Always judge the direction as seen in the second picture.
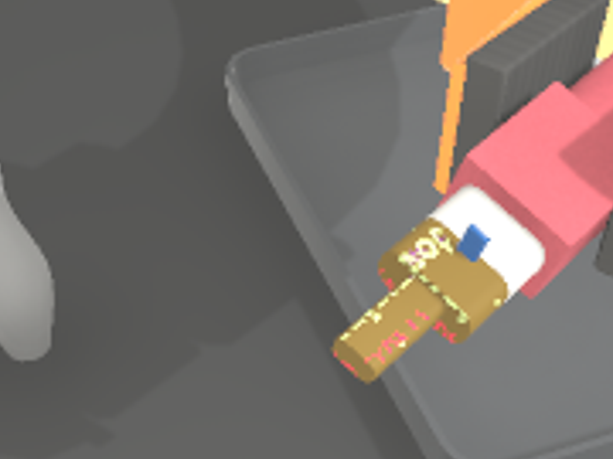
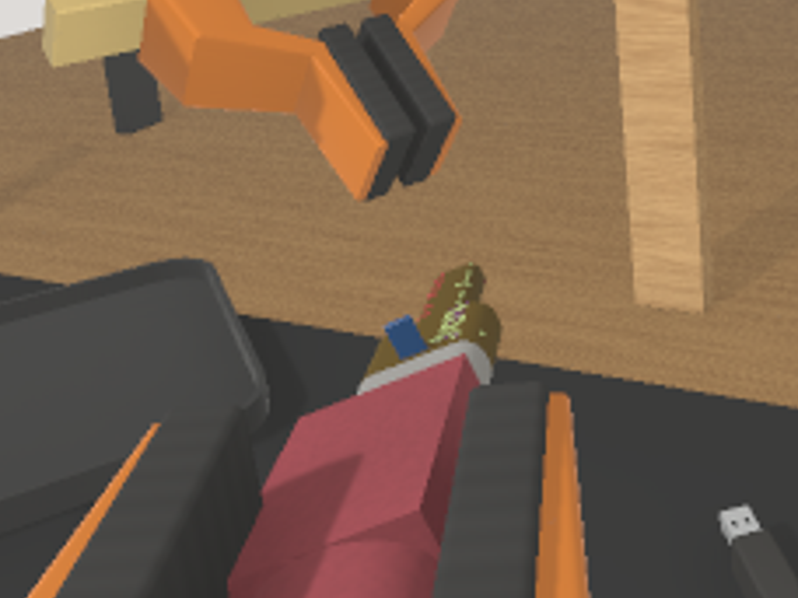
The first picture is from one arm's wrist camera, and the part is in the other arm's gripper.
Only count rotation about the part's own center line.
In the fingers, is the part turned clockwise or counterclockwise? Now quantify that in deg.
Counterclockwise, 20 degrees
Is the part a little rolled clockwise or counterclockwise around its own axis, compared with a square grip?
Counterclockwise
